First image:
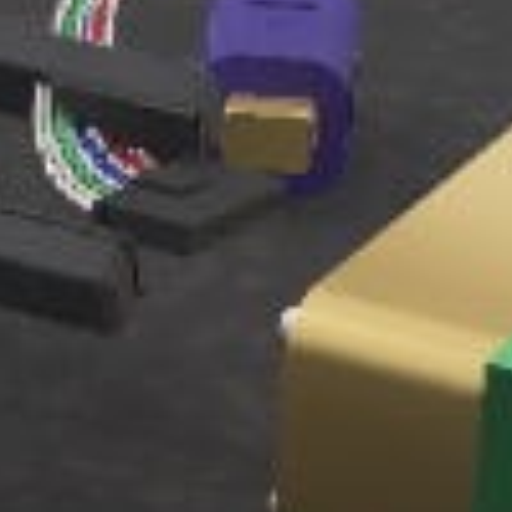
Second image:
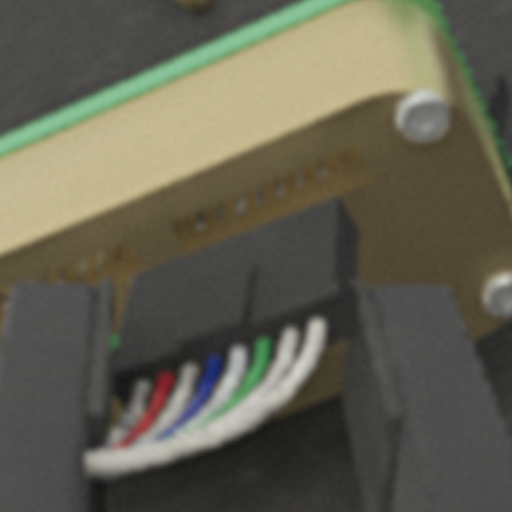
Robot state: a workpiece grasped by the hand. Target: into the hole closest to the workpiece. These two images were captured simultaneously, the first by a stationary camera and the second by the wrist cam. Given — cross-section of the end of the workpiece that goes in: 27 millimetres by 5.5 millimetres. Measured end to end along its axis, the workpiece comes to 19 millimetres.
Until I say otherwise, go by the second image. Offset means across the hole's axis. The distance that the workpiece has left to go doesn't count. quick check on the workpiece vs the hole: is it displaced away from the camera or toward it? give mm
toward the camera, 6.1 mm
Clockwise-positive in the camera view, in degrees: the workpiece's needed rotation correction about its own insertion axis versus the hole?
3°
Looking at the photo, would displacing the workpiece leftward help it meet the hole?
No
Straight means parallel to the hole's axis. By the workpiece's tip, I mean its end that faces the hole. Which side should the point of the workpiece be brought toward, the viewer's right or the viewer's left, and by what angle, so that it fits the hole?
The viewer's left, 5°
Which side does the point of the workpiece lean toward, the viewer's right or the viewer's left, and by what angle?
The viewer's right, 5°
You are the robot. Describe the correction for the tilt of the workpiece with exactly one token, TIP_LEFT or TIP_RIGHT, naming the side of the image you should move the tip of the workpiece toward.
TIP_LEFT
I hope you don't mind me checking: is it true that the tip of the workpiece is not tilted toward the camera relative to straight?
No
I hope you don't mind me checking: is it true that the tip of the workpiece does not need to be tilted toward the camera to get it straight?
Yes
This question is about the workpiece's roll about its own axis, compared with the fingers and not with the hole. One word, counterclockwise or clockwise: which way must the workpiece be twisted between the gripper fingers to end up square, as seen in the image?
clockwise
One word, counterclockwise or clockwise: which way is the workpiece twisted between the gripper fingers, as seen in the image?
counterclockwise
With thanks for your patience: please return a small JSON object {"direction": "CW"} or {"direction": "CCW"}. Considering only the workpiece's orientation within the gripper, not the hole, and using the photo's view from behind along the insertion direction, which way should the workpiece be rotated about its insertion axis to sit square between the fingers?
{"direction": "CW"}
